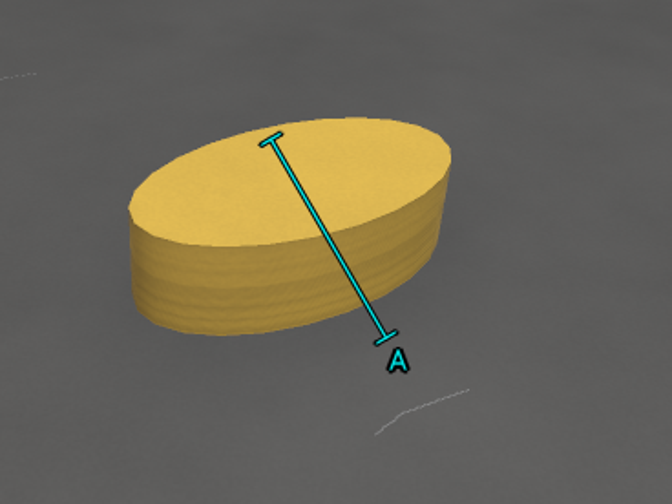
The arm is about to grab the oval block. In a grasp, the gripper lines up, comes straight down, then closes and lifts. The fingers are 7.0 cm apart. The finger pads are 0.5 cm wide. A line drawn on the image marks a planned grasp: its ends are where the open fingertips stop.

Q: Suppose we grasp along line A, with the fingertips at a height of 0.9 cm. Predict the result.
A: It's held firmly, and lifts cleanly.
